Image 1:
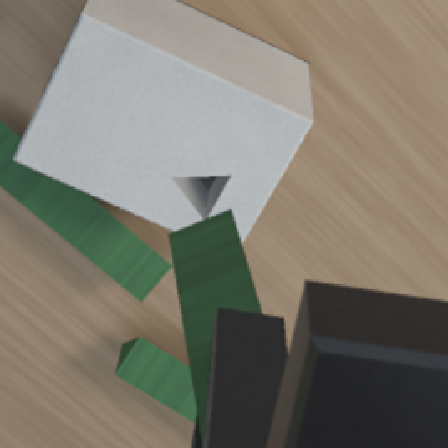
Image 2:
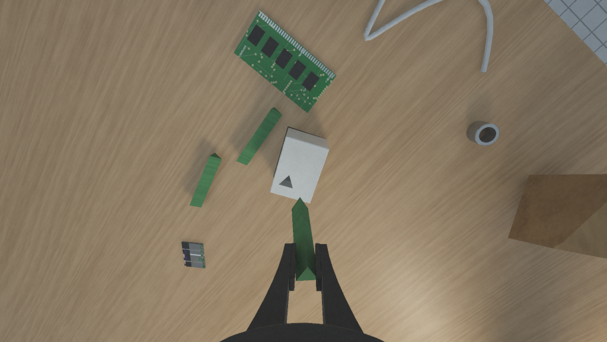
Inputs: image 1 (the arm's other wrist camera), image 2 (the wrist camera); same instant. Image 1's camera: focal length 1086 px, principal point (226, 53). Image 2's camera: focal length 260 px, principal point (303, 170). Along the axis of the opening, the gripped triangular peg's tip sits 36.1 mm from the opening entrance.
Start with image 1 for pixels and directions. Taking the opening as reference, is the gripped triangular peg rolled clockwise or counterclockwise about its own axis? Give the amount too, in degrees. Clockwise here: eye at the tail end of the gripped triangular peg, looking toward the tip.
Counterclockwise, 17°
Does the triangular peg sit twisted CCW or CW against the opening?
It sits twisted 17° CCW.
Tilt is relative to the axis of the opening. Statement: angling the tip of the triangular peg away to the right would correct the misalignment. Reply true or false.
true
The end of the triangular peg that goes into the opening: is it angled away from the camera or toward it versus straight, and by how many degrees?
Away from the camera, 4°
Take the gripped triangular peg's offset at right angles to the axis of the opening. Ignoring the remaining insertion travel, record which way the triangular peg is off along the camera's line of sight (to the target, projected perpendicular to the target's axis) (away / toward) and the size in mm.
Toward, 11.4 mm
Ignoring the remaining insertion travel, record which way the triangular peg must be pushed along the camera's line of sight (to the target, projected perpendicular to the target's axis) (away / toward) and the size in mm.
Away, 11.4 mm
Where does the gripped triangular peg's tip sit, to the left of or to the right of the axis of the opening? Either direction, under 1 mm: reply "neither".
Right
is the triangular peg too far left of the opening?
no
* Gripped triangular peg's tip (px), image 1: (206, 237)
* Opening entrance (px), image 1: (202, 191)
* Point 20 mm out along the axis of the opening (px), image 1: (197, 243)
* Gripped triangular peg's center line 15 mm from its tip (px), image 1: (217, 282)
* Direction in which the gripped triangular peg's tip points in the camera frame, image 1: [-0.13, -0.30, 0.94]
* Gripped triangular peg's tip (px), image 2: (299, 204)
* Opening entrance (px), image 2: (286, 182)
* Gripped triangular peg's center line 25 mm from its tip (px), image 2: (302, 229)
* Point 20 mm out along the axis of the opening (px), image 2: (285, 193)
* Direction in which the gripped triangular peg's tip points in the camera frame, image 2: [-0.08, -0.49, 0.87]
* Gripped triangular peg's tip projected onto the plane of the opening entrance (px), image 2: (300, 183)
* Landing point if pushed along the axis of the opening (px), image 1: (215, 142)
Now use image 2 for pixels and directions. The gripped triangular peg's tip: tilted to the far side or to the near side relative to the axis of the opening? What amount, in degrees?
Near side, 8°
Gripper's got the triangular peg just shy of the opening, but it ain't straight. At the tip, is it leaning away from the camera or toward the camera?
Toward
